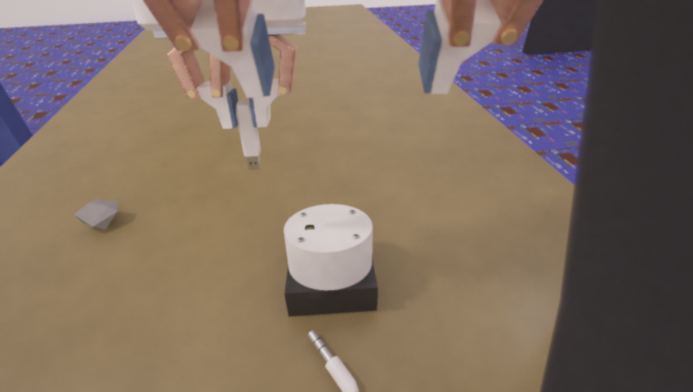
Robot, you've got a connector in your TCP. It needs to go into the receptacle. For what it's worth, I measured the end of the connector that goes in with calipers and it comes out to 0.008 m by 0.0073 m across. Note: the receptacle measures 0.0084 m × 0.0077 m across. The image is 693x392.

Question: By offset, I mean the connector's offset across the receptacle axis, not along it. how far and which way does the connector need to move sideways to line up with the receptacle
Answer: 36.1 mm right
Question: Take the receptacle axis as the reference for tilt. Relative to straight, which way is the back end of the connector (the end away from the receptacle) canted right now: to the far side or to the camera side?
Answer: Camera side
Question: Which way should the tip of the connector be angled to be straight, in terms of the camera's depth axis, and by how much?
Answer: Toward the camera, 8°
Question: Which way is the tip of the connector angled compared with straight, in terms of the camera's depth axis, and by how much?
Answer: Away from the camera, 8°
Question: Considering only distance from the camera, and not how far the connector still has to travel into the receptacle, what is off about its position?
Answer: It is too close to the camera
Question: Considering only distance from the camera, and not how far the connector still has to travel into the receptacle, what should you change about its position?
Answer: Move it farther from the camera
